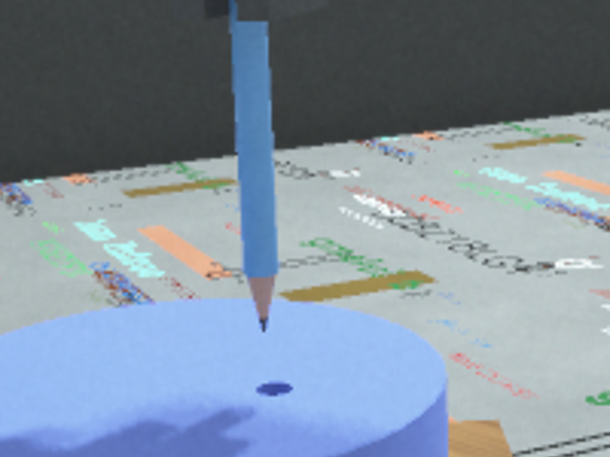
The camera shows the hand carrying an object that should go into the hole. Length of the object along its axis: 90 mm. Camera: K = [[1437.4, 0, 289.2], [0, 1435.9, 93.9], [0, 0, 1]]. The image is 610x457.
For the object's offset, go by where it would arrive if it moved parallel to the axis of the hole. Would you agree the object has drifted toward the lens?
Yes
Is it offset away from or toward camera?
Toward
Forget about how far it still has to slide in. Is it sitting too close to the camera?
Yes
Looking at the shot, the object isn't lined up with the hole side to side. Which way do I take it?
Right
